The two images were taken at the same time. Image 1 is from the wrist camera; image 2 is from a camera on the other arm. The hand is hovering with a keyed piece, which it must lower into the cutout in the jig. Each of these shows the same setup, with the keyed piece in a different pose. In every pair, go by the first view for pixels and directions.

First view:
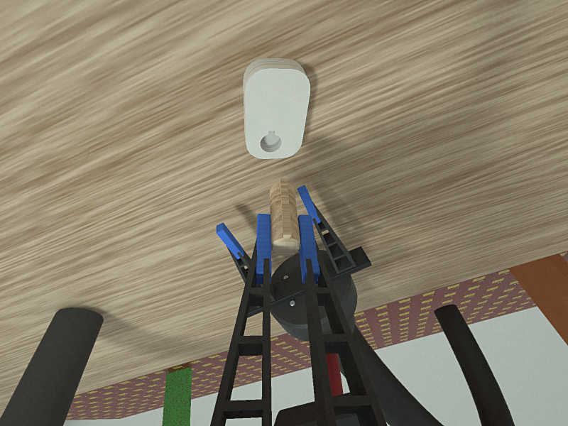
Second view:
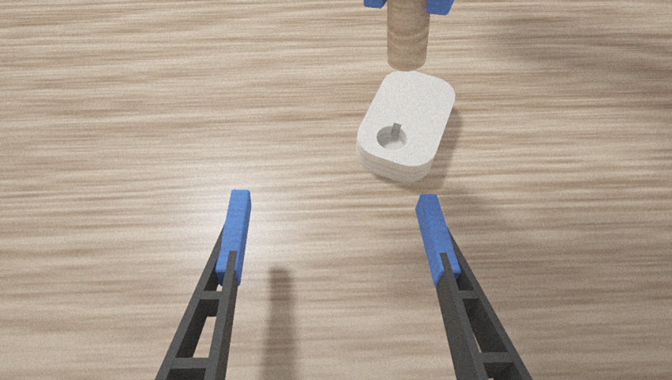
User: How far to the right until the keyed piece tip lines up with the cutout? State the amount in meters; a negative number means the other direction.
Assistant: 0.0000

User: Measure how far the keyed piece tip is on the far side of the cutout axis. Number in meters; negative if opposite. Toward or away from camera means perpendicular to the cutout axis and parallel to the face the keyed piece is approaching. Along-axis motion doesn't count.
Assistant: 0.0000

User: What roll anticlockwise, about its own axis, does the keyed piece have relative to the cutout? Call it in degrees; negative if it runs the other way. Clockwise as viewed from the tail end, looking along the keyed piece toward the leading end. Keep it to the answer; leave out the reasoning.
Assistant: 0

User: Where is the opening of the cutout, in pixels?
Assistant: x=270, y=143

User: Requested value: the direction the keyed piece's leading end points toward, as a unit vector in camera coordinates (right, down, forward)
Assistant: [-0.05, -0.73, 0.68]

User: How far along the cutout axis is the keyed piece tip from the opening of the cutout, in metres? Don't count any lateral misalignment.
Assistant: 0.0418 m

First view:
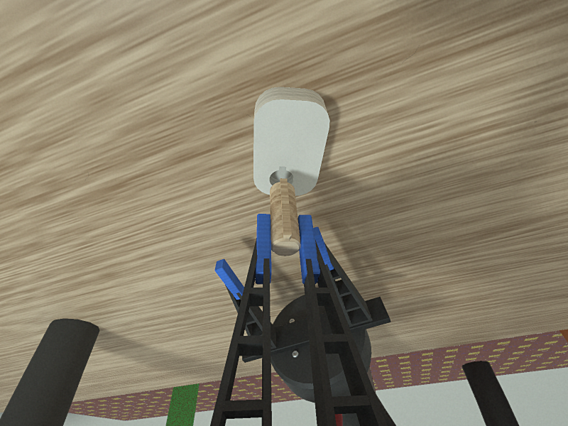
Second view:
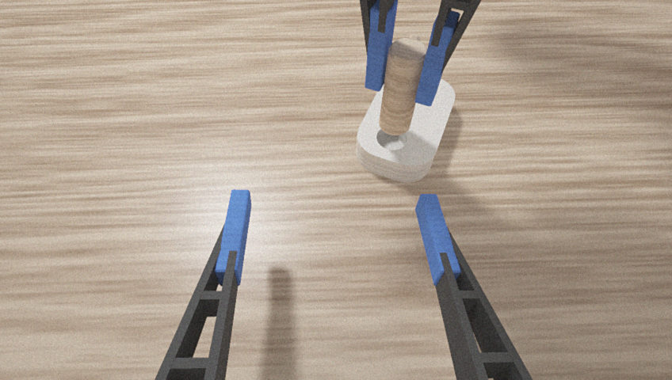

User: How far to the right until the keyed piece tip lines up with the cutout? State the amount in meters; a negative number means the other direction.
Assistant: 0.0000

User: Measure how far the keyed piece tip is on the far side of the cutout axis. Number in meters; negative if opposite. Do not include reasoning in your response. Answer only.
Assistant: 0.0000

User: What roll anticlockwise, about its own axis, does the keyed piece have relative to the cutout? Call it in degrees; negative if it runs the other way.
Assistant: 0

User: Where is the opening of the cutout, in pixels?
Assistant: x=281, y=179

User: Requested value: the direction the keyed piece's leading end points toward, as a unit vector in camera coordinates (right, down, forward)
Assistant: [-0.05, -0.73, 0.68]

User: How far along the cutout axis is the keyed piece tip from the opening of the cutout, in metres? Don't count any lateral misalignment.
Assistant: 0.0088 m

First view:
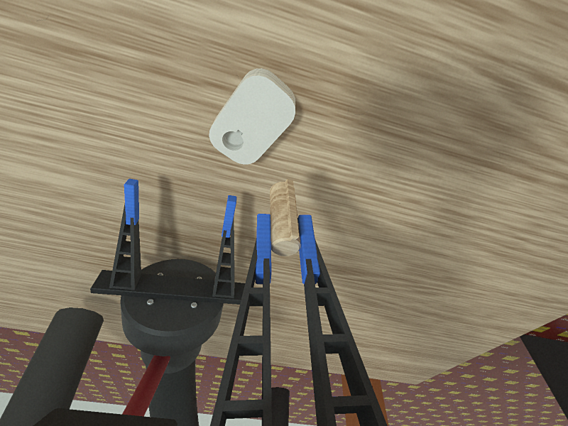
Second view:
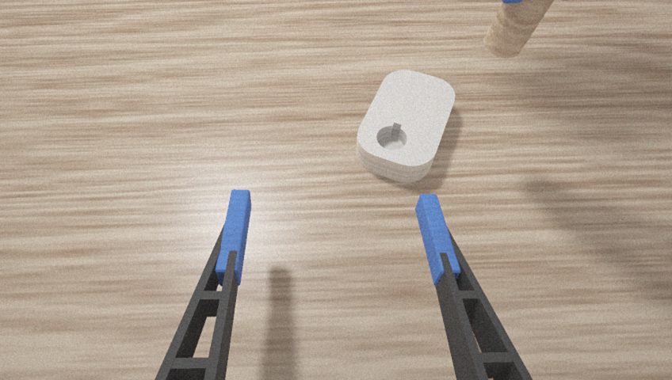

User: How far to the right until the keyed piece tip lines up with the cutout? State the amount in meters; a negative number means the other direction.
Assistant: -0.0338

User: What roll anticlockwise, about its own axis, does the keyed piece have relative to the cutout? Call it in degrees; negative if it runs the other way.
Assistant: 12

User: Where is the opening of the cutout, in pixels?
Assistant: x=232, y=141

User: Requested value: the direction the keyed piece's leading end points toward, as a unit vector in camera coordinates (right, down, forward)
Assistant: [-0.05, -0.73, 0.68]

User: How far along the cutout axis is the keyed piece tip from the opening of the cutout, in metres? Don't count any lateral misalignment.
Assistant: 0.0433 m
